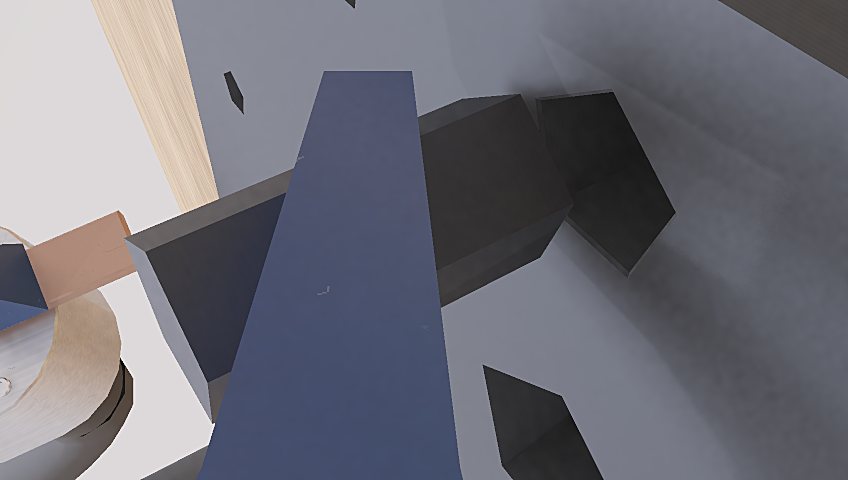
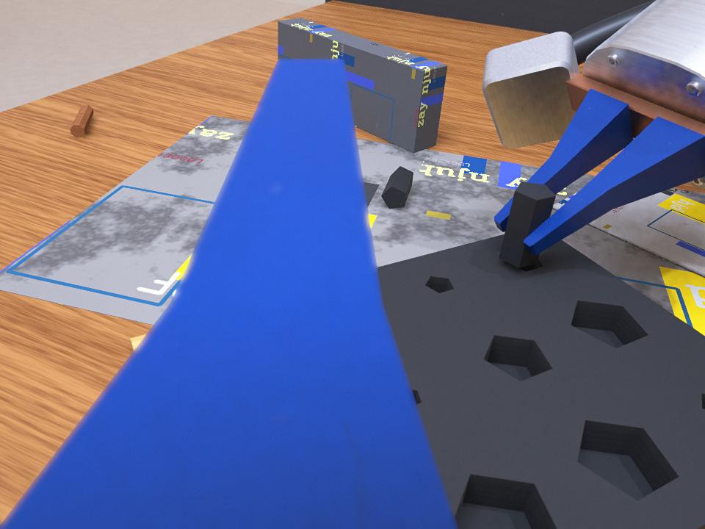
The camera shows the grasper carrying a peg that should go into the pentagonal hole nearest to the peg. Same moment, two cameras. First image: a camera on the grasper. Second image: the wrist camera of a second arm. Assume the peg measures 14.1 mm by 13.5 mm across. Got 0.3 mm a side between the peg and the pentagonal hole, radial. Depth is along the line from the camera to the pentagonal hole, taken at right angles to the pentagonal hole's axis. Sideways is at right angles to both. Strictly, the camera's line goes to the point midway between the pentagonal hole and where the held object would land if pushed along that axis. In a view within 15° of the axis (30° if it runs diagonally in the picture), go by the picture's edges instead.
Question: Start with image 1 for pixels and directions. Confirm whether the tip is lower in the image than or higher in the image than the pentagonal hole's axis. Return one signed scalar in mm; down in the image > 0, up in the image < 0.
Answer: -3.3

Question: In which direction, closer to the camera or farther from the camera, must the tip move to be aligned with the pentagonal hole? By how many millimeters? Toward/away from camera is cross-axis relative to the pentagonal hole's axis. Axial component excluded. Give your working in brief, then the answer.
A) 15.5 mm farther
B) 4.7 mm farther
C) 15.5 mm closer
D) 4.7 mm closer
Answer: Image 1: tip at (513, 170), pentagonal hole at (597, 178)
Image 2: tip at (517, 257), pentagonal hole at (523, 259)
Let g be the gap along the axis, d the offset away from image 1's camera, and s the offset downward in image 1
s ≈ -3.3 mm
In image 1 it looks 5.5 mm out along the axis: 0.84 g + 0.54 d + 0.02 s = 5.5
In image 2 it looks 0.4 mm out along the axis: 0.86 g - 0.51 d + 0.09 s = 0.4
Solving: g = 3.6 mm, d = 4.7 mm
So: D

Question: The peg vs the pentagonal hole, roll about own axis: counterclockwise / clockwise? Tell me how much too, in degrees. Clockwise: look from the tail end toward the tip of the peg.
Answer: Clockwise, 1°
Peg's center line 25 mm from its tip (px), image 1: (214, 306)
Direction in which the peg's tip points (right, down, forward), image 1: [0.84, -0.40, 0.37]
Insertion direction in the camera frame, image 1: [0.84, -0.40, 0.37]
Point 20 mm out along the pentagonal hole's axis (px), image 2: (535, 214)
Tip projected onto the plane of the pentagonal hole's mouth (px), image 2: (515, 265)
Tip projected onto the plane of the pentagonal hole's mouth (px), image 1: (548, 153)

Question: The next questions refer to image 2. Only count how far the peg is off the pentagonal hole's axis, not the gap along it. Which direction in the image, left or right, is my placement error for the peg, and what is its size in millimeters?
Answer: Left, 2.5 mm
